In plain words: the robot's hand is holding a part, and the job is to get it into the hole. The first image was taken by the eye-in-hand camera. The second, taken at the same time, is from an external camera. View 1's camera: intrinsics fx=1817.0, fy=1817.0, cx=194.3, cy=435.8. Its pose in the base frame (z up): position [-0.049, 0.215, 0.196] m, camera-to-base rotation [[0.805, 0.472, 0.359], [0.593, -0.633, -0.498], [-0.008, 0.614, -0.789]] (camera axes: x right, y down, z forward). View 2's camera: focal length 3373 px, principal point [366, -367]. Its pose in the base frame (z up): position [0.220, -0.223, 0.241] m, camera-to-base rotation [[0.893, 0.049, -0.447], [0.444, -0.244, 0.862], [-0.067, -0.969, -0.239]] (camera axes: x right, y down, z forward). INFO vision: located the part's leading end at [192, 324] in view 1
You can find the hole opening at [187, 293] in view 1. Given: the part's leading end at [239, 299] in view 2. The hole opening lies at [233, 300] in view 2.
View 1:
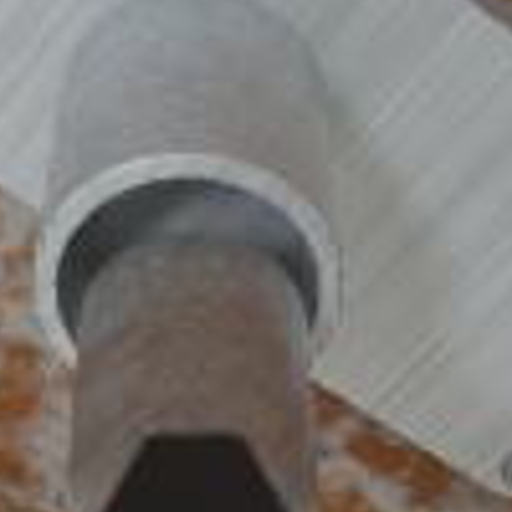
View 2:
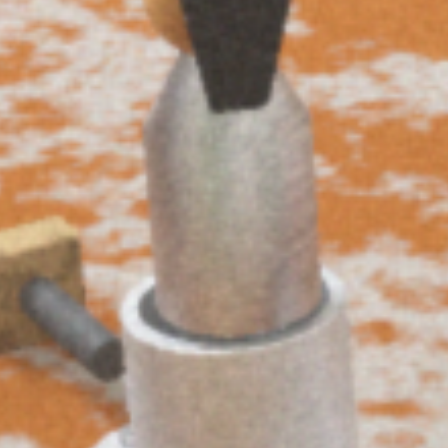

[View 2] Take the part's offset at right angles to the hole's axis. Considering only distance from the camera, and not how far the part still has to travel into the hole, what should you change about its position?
Move it farther from the camera

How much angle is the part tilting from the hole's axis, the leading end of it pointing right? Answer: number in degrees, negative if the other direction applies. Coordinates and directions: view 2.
-1

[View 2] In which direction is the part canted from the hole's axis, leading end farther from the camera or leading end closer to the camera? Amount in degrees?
farther, 2°
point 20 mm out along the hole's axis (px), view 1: [185, 417]
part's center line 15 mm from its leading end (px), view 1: [192, 422]
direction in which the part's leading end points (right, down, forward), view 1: [0.00, -0.64, 0.77]
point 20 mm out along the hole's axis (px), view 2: [222, 160]
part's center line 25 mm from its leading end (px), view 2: [227, 125]
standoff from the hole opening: 1 mm
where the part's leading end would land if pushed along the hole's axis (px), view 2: [239, 308]
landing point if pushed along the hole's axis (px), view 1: [192, 317]

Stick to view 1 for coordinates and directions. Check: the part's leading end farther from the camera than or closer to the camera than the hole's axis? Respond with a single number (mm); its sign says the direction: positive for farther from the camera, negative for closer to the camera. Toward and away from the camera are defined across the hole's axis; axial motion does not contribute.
+3
